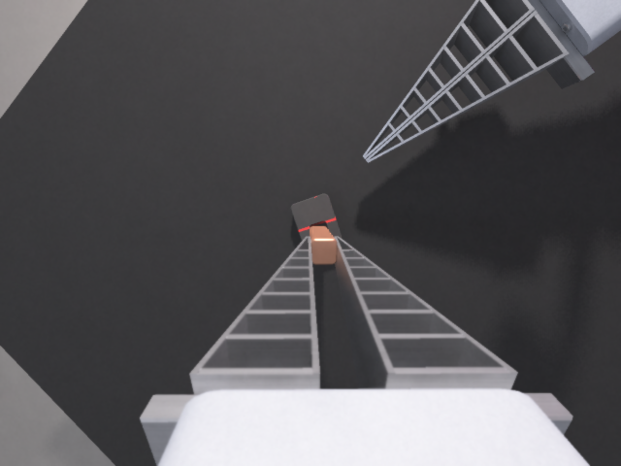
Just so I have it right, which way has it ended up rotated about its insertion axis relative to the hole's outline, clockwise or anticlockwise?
Clockwise
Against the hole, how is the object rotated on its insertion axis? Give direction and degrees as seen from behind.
Clockwise 19°
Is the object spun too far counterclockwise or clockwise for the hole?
Clockwise
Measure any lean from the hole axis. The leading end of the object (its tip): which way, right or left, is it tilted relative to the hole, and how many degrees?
Left, 6°
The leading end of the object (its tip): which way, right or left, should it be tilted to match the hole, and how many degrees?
Right, 6°
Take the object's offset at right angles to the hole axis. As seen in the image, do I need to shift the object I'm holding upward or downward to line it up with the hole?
upward
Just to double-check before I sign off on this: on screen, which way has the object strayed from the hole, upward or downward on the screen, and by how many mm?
Downward, 2 mm
